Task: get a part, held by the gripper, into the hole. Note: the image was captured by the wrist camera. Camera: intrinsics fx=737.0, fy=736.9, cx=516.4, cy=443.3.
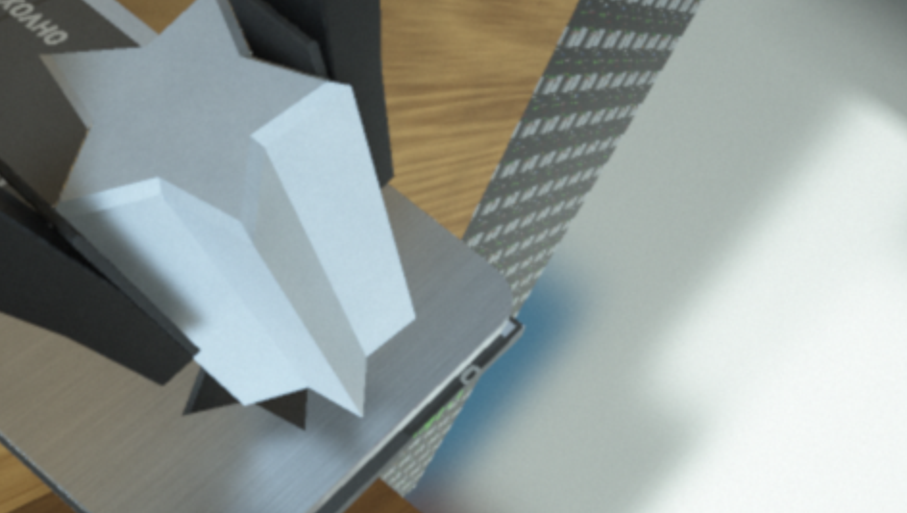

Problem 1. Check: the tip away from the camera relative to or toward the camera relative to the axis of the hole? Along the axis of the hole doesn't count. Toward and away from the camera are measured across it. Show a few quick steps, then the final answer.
Tip at x=319, y=338, hole at x=259, y=354
Gap along the axis ≈ 12.3 mm
Pushed straight in, it lands at x=321, y=370
Its miss has a component of 21.6 px toward the camera
Scale that way ≈ 4.23 px/mm
Offset = 21.6 / 4.23 = 5.1 mm
Final answer: toward

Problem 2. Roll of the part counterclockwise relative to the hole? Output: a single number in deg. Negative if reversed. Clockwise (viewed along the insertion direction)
-3

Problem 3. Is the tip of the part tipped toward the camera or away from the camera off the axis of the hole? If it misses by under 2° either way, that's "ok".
away

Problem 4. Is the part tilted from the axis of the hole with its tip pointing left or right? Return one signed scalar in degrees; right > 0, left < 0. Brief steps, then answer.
Tip at x=319, y=338
50 mm back along its center line: x=222, y=179
If it were straight, that would be at x=308, y=135
The difference has a component of 91.2 px left
At about 8.11 px/mm, that's 91.2 / 8.11 = 11.2 mm
Its rear end leans asin(11.2 / 50) = 13° that way, so its tip points right
Final answer: 13
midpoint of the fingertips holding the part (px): x=249, y=246
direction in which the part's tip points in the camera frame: [-0.01, 0.27, 0.96]
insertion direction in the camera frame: [-0.21, 0.41, 0.89]
